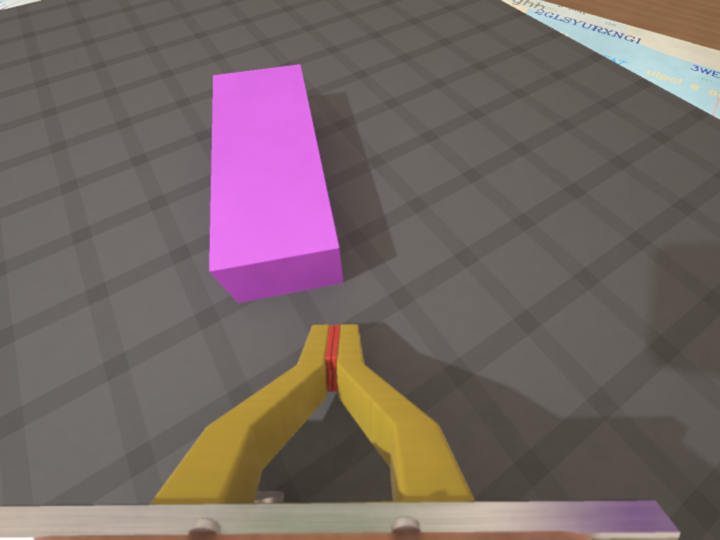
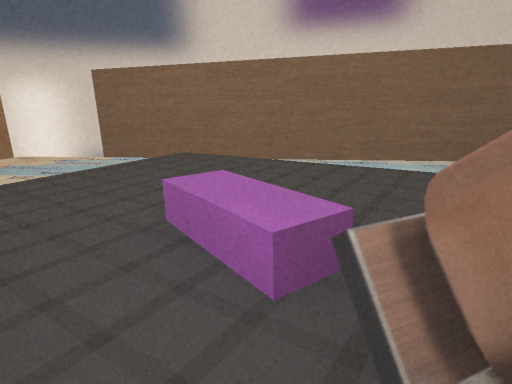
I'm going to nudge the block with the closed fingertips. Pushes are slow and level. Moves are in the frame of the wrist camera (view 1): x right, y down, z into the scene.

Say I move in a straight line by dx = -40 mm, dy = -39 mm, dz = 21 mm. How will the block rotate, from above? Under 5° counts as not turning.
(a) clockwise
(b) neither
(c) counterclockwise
a
